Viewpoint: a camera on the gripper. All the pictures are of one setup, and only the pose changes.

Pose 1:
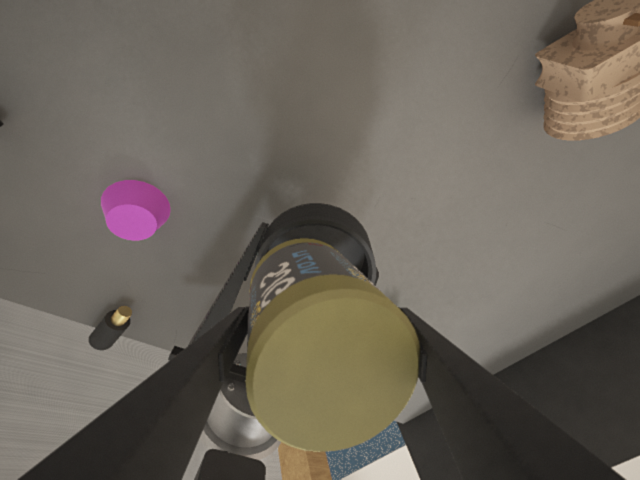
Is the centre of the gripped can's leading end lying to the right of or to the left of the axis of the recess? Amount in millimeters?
6.7 mm left
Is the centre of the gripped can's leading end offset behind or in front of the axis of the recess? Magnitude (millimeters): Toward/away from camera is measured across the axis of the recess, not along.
0.6 mm in front
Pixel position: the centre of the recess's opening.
(315, 274)
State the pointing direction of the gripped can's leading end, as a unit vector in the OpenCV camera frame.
[-0.20, -0.20, 0.96]

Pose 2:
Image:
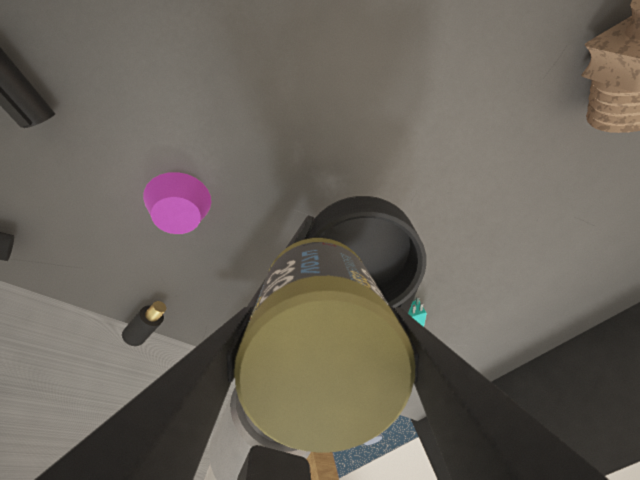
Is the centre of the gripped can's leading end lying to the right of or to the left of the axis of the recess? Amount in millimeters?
26.0 mm left
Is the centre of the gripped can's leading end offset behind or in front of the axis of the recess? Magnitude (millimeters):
0.9 mm behind
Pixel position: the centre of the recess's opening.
(363, 268)
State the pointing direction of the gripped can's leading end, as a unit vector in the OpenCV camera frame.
[-0.04, -0.20, 0.98]

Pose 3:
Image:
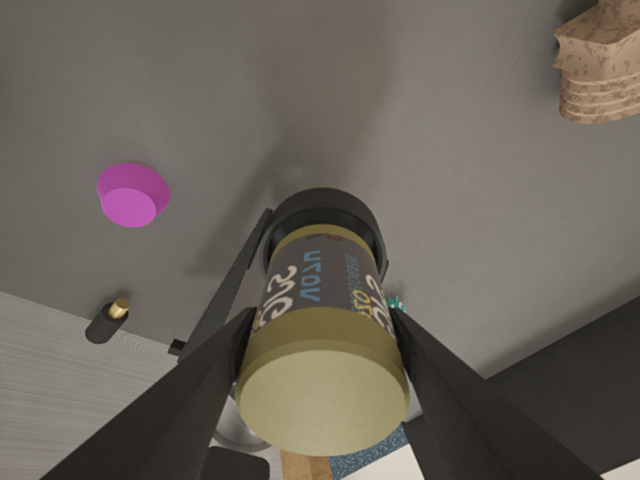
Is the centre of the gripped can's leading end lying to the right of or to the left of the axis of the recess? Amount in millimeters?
0.0 mm
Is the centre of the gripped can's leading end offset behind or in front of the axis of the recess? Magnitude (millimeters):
0.0 mm
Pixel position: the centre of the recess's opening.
(322, 262)
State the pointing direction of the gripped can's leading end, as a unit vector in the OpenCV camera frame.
[0.01, -0.47, 0.89]

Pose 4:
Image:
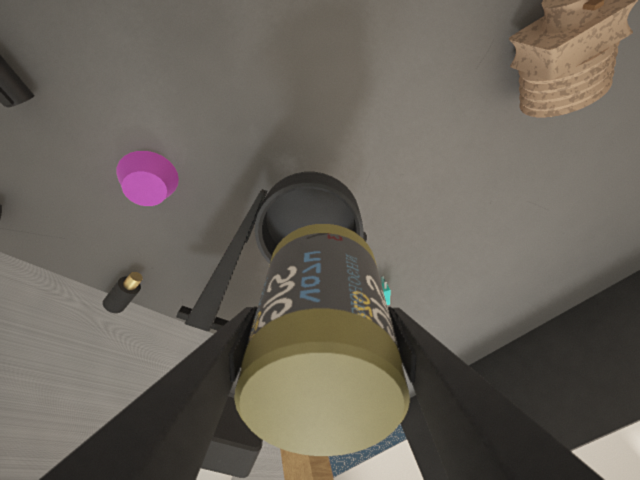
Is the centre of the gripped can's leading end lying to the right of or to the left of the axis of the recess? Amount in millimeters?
8.8 mm right
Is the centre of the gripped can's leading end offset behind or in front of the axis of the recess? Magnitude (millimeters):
1.9 mm in front
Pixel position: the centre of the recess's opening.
(309, 235)
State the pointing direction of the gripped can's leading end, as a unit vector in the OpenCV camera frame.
[0.01, -0.48, 0.88]

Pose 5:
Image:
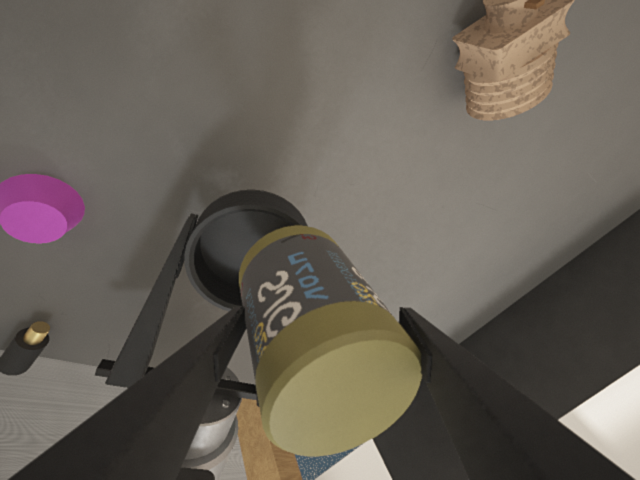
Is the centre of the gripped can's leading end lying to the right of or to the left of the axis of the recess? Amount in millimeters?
20.9 mm right
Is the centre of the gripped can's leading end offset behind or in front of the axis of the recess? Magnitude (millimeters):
1.6 mm in front
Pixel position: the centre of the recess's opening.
(252, 264)
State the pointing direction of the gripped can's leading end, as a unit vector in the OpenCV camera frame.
[-0.30, -0.43, 0.85]

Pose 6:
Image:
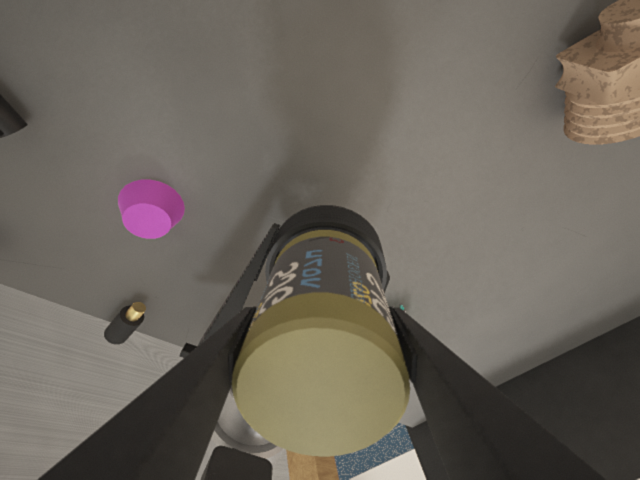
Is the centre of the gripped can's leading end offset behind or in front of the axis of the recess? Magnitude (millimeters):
7.6 mm in front
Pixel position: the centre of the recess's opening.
(325, 276)
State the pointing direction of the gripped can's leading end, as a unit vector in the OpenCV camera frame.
[0.04, -0.35, 0.93]

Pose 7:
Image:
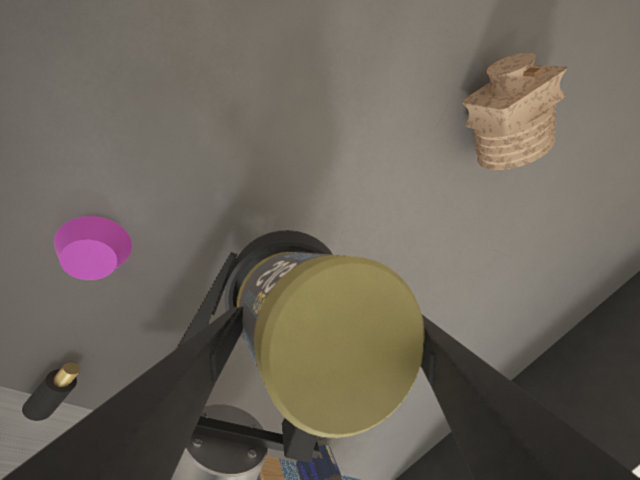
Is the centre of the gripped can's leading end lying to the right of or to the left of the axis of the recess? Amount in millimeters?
0.8 mm right
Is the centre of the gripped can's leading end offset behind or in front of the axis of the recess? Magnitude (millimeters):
3.9 mm in front
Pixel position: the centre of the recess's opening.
(287, 300)
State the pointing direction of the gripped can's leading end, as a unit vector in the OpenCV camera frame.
[-0.34, 0.02, 0.94]

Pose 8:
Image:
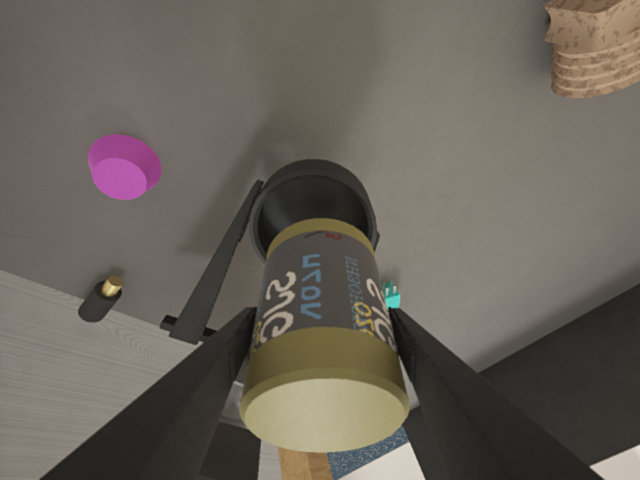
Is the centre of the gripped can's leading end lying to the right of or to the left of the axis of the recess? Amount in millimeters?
4.6 mm right
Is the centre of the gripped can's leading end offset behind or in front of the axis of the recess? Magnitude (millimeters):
7.9 mm behind
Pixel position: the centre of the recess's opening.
(312, 233)
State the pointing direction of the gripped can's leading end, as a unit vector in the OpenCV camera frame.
[-0.02, -0.60, 0.80]
